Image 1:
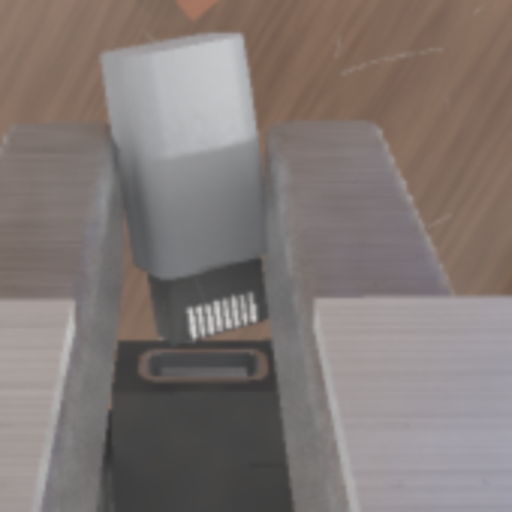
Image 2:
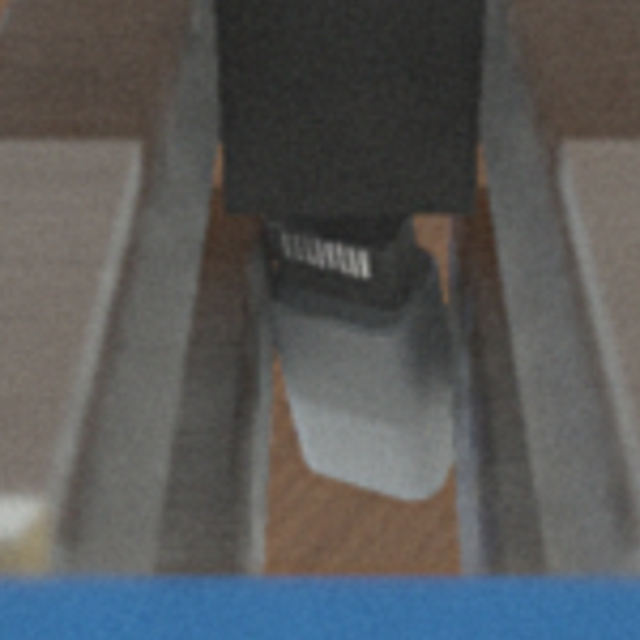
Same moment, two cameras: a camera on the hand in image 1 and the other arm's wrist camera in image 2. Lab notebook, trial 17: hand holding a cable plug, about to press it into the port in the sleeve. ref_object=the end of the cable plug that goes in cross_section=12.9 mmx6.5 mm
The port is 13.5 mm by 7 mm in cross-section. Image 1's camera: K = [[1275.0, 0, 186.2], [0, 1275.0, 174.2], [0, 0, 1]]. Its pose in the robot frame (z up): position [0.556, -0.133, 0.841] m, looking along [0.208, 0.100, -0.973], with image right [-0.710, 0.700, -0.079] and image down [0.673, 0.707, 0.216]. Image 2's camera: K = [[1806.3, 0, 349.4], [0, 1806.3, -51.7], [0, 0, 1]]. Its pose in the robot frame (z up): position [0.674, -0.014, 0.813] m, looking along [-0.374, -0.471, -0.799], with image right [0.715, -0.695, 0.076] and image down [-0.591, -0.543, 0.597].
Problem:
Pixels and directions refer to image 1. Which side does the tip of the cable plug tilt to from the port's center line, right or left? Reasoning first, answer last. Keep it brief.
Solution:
Tip at (213, 326)
30 mm back along its center line: (176, 78)
If it were straight, that would be at (212, 79)
The difference has a component of 36.8 px left
At about 8.8 px/mm, that's 36.8 / 8.8 = 4.2 mm
Its tail end leans asin(4.2 / 30) = 8° that way, so its tip points right
Answer: Right
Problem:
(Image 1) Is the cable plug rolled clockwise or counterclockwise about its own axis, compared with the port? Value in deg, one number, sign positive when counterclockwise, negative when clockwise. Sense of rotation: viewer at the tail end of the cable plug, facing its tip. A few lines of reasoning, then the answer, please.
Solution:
Across its tip, its midline runs from (163, 340) to (261, 313)
Matched to the port, that would run from (159, 334) to (267, 319)
So it's rolled about 25° counterclockwise
Answer: 25
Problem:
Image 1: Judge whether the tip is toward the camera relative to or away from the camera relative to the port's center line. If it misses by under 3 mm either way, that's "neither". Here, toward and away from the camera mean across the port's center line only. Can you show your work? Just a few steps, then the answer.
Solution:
Image 1: tip at (213, 326), port at (203, 364)
Image 2: tip at (336, 211), port at (349, 159)
Let g be the gap along the axis, d the offset away from image 1's camera, and s the offset to the right in image 1
s ≈ 1.2 mm
In image 1 it looks 4.5 mm out along the axis: 0.91 g + 0.41 d = 4.5
In image 2 it looks 4.7 mm out along the axis: 0.77 g - 0.64 d + 0.01 s = 4.7
Solving: g = 5.3 mm, d = -0.9 mm
Answer: neither
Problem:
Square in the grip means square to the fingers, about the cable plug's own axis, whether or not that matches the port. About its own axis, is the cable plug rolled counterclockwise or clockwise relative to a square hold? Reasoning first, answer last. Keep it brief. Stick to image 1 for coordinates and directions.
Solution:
Across its tip, its midline runs from (163, 340) to (261, 313)
Square in the fingers, that would run from (159, 334) to (267, 319)
So it's rolled about 25° counterclockwise
Answer: Counterclockwise
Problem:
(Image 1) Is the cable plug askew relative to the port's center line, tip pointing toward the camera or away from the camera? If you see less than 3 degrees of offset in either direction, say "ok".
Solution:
Toward
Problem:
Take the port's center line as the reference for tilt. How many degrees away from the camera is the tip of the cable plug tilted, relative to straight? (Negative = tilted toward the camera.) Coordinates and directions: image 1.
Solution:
-5°
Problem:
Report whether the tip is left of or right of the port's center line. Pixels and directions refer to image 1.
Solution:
Right
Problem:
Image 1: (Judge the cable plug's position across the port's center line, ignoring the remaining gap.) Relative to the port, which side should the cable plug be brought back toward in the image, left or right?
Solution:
Left
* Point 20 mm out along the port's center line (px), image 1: (202, 207)
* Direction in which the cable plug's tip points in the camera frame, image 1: [0.15, 0.97, 0.19]
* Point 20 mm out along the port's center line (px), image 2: (349, 321)
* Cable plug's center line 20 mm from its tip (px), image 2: (366, 353)
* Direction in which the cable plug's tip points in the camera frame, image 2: [-0.14, -0.78, -0.61]
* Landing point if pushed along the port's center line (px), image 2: (336, 165)
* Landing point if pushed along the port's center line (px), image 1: (213, 367)
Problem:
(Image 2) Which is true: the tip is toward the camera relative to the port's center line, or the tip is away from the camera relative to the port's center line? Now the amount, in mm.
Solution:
Toward, 0.9 mm
